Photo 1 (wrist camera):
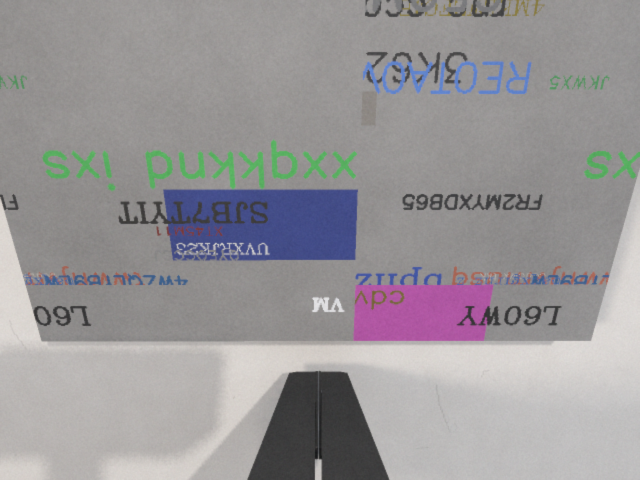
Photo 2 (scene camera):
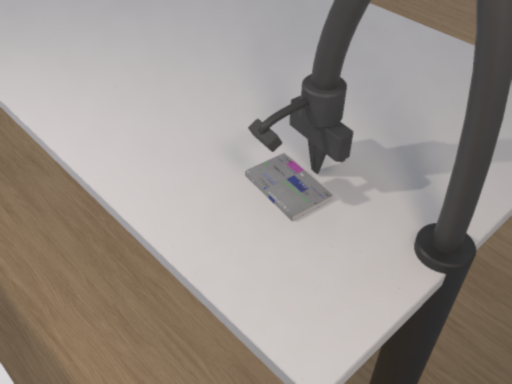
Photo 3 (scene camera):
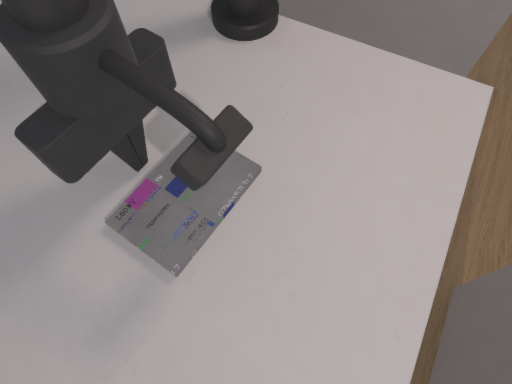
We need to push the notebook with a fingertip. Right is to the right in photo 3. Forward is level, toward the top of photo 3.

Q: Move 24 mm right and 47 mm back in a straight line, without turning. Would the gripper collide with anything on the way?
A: Yes.
